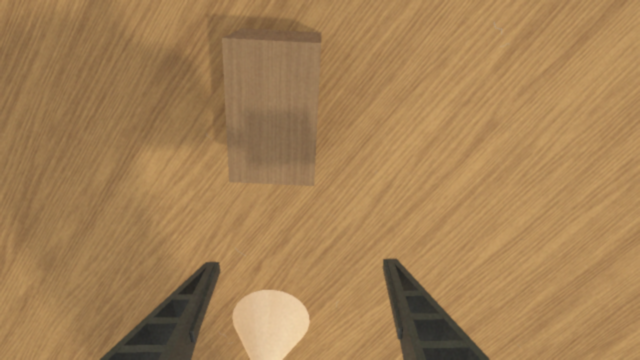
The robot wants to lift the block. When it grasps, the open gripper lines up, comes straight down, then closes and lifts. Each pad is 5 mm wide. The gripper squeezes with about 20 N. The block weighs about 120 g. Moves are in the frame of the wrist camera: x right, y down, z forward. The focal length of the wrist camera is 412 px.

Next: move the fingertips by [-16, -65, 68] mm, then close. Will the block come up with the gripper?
Yes.

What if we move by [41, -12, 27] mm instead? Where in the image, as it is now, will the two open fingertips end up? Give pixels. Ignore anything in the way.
[326, 226] and [466, 224]

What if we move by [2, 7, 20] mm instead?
[235, 273] and [379, 270]
